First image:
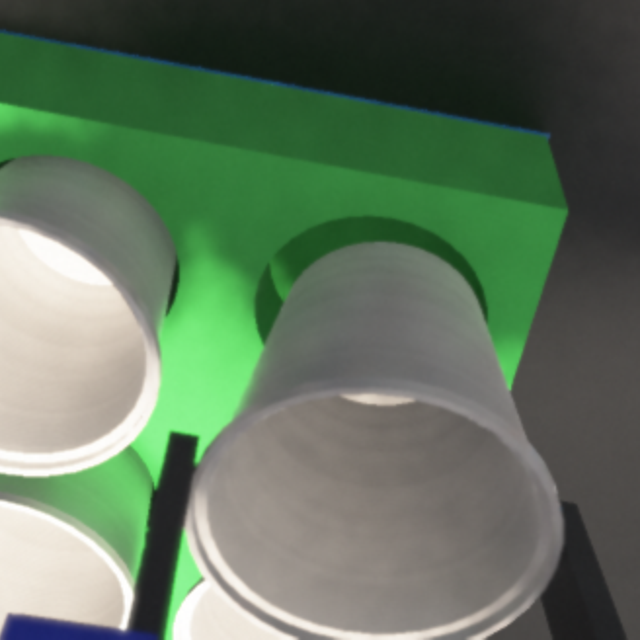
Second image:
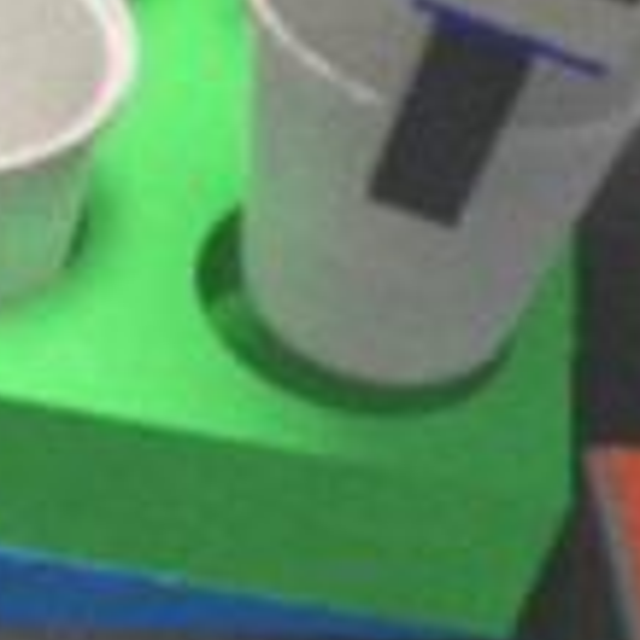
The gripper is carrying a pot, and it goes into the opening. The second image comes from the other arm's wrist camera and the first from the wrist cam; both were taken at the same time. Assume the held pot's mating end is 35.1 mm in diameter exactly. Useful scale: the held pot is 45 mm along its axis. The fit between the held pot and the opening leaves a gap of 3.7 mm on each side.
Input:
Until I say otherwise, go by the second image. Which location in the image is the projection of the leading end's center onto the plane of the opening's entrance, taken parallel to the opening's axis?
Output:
(372, 308)

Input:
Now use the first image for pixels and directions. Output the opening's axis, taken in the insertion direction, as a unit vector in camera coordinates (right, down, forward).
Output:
[0.07, -0.45, 0.89]

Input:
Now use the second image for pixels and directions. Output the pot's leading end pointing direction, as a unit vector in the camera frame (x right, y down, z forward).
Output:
[-0.24, 0.55, 0.80]

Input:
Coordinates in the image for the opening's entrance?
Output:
(357, 294)

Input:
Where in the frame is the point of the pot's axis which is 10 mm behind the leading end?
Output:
(397, 221)

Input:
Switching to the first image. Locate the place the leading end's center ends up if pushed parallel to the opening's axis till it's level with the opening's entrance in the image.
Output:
(383, 310)

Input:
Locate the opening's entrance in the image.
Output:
(370, 317)

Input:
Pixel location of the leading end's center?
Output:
(381, 327)

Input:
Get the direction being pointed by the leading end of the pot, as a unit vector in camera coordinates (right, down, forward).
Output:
[0.06, -0.45, 0.89]

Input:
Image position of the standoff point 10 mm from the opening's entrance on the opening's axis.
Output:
(367, 352)

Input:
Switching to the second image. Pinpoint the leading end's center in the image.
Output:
(381, 279)

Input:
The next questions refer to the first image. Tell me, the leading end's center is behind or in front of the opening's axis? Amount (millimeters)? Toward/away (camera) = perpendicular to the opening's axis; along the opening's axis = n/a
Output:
in front, 2 mm

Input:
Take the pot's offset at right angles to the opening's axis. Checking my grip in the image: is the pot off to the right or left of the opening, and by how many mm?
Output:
Right, 2 mm

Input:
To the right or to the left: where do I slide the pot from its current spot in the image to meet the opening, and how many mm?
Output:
To the left, 2 mm

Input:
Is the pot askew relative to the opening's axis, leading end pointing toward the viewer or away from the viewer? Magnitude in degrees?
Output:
0°
